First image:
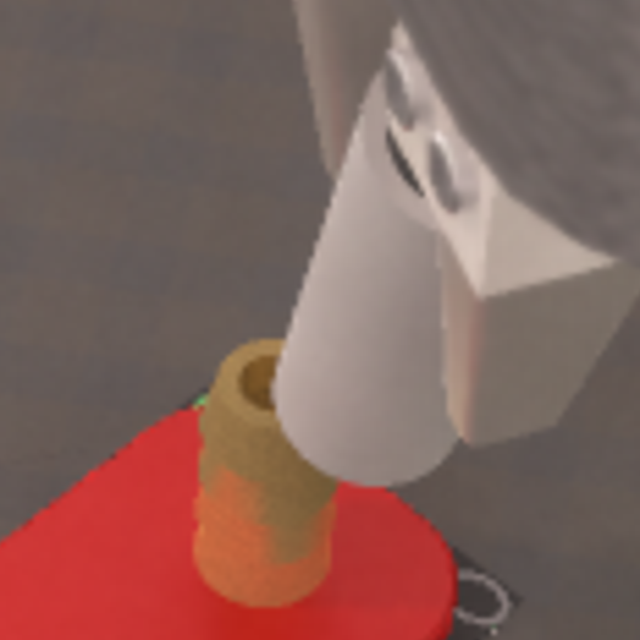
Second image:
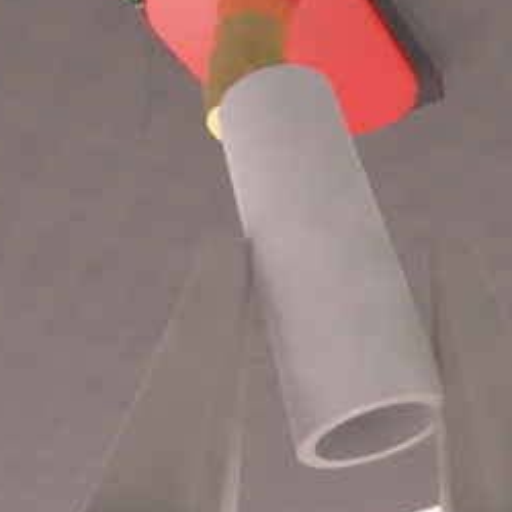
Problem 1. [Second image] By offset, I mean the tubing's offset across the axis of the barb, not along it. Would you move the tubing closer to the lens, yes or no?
No
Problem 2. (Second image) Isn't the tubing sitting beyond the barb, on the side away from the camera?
No
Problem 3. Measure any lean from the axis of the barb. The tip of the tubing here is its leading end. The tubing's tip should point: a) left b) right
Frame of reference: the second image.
b
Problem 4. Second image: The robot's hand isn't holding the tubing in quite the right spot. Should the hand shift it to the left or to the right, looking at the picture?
It should shift it to the left.
